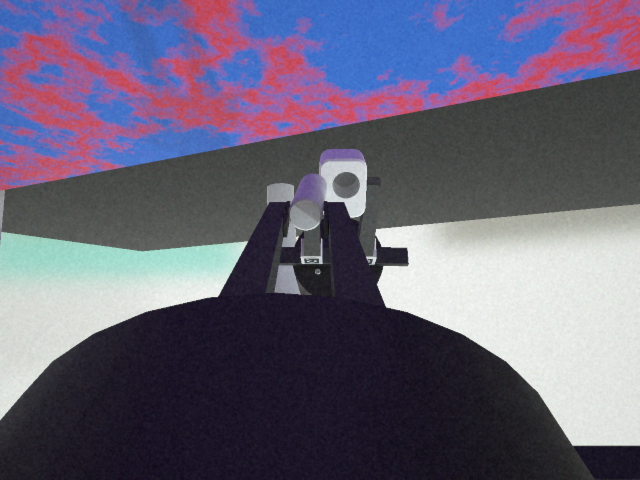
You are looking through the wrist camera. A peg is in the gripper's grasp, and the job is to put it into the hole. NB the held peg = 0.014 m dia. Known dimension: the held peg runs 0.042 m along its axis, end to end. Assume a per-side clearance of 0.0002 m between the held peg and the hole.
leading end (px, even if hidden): (313, 186)
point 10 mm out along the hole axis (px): (346, 191)
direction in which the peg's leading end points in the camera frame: [0.07, -0.41, 0.91]
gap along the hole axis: 7.6 mm
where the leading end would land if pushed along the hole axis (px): (314, 182)
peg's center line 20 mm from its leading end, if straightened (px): (311, 199)
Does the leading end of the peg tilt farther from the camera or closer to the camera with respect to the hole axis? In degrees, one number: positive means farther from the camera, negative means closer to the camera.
1
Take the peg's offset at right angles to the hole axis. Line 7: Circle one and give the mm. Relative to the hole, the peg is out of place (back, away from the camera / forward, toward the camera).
Forward, toward the camera, 1.6 mm
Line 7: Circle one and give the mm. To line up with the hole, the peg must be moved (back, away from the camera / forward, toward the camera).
Back, away from the camera, 1.6 mm
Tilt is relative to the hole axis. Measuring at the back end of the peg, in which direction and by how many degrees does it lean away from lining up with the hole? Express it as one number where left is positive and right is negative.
+2°
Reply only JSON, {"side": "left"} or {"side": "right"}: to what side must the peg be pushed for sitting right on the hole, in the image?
{"side": "right"}
